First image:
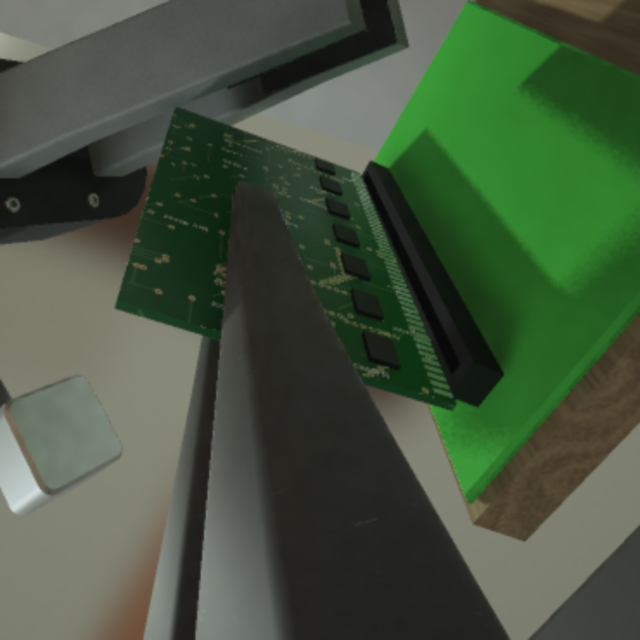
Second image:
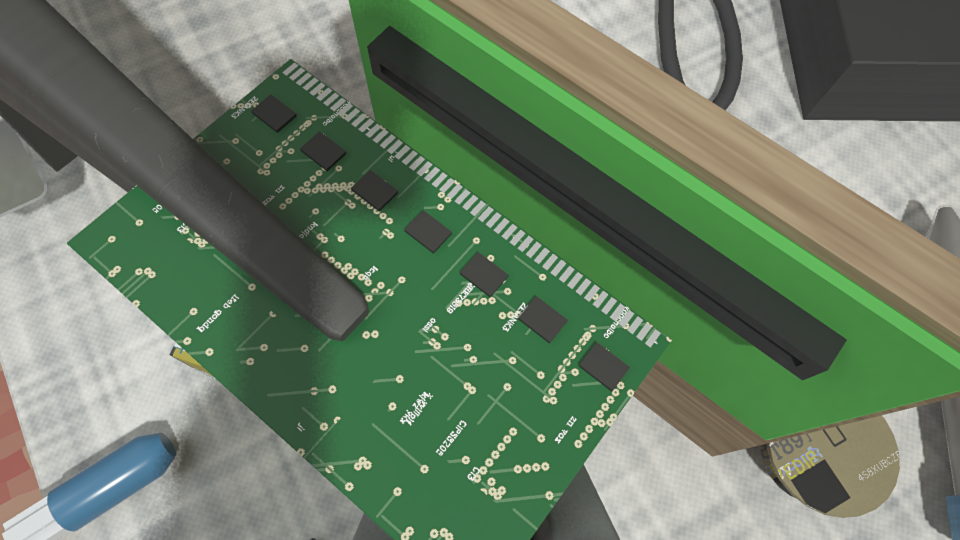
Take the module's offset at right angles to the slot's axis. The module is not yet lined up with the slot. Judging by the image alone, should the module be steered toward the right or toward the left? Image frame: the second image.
Toward the right
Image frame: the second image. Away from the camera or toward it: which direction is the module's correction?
Toward the camera.
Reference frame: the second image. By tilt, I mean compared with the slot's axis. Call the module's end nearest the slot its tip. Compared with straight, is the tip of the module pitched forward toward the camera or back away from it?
The tip is pitched back away from the camera.
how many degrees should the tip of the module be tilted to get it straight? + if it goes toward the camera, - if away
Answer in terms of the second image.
+4°
